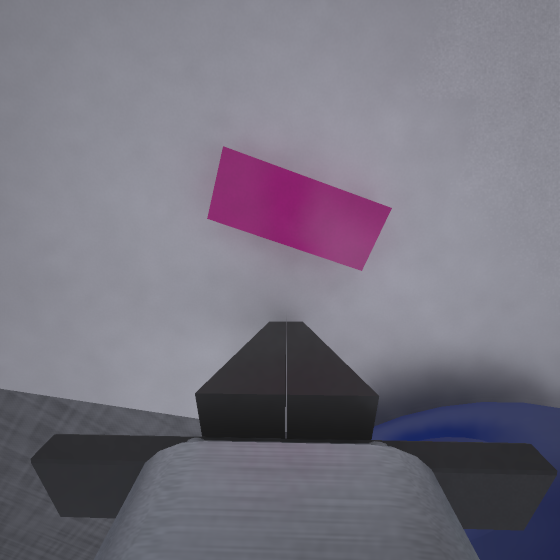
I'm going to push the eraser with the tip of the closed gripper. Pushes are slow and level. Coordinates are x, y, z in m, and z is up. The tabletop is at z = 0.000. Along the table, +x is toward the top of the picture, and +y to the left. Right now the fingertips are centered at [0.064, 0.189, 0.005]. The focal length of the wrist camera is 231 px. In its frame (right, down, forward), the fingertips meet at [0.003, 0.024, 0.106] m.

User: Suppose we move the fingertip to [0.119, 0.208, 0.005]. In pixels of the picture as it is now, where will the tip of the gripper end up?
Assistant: [236, 205]

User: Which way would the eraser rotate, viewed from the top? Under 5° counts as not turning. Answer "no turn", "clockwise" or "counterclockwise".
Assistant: clockwise

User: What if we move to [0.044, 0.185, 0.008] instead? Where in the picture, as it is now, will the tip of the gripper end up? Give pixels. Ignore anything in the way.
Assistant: [293, 372]

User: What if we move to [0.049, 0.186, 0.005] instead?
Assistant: [291, 358]

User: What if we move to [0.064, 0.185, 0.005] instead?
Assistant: [294, 331]

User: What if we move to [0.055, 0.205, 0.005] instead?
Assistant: [250, 348]
